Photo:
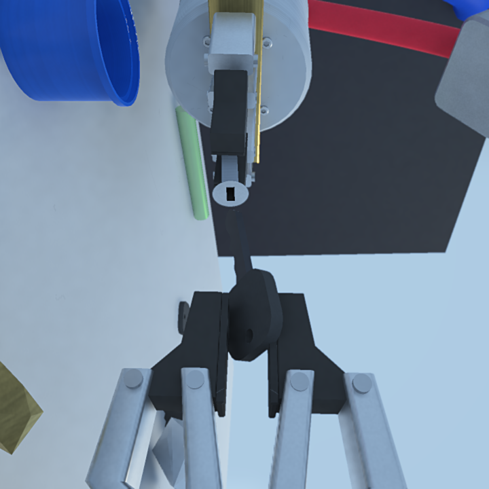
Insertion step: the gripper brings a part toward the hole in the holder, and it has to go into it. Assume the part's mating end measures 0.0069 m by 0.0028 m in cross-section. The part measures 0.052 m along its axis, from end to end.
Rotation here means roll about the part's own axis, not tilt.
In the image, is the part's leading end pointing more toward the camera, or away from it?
away
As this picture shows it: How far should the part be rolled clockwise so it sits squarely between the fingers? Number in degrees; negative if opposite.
-31
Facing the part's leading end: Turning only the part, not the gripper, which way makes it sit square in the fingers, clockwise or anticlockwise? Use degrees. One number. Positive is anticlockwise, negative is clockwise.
-31
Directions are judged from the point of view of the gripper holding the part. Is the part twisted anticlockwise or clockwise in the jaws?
clockwise
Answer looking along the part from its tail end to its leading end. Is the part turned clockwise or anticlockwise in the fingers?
clockwise
